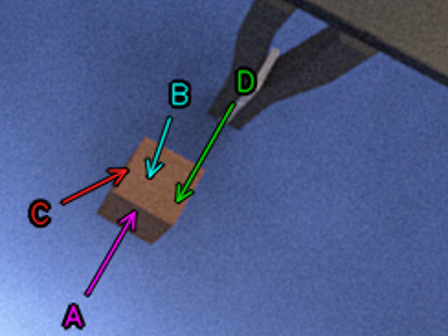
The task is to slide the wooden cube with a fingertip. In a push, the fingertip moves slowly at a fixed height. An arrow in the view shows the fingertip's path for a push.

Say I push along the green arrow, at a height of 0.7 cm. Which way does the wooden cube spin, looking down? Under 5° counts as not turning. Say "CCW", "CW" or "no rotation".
CW
